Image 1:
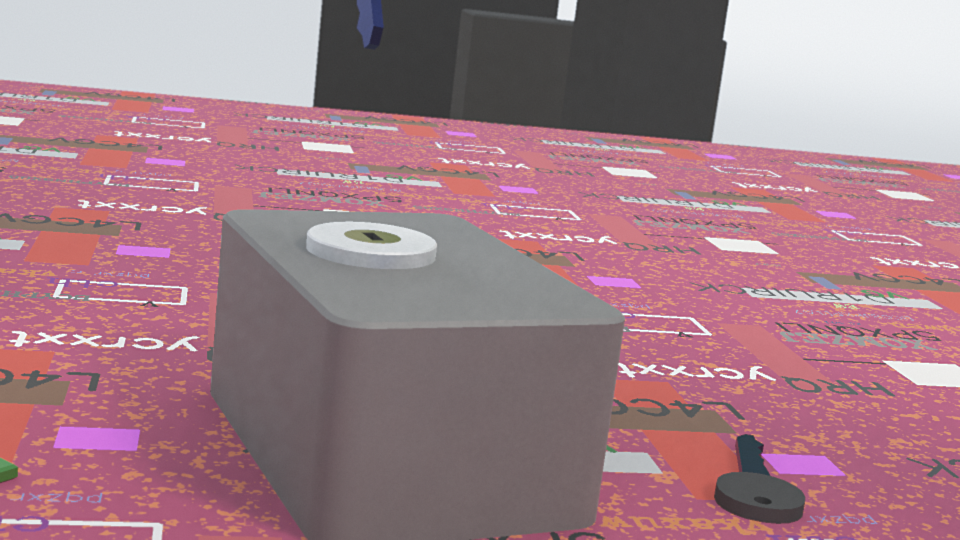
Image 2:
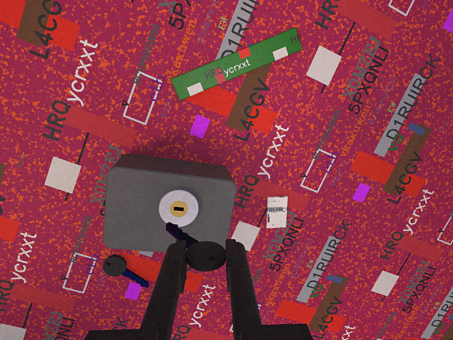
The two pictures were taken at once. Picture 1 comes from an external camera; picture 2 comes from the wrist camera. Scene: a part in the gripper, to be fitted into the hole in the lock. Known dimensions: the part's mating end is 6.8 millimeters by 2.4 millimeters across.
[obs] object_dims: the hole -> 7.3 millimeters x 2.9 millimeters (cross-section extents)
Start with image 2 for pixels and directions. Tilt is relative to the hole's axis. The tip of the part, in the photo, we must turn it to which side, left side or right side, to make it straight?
right

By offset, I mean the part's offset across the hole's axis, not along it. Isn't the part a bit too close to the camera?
Yes

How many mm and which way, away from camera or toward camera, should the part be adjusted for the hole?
7.2 mm away from the camera.

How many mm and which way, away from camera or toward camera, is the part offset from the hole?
7.2 mm toward the camera.

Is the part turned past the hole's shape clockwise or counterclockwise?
counterclockwise

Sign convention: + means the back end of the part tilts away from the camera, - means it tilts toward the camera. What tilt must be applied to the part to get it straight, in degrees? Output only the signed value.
-3

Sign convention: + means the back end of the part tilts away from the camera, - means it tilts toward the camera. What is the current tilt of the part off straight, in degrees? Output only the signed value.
+3

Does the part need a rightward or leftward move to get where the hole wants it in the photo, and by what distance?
Rightward, 6.1 mm

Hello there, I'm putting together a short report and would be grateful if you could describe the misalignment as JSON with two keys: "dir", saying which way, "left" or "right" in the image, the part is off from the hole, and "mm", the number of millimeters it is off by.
{"dir": "left", "mm": 6.1}
